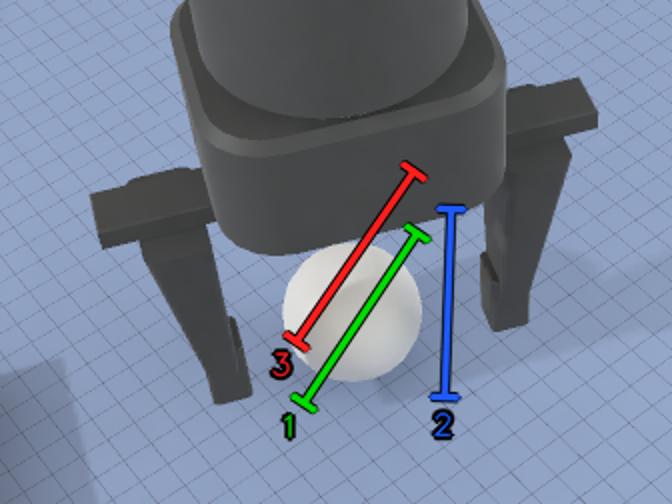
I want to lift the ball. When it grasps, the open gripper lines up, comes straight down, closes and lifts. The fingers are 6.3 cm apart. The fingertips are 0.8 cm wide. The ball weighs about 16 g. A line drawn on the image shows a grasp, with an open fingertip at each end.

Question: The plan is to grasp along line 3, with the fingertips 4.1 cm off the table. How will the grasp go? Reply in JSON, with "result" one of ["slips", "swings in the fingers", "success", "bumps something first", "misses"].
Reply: {"result": "misses"}
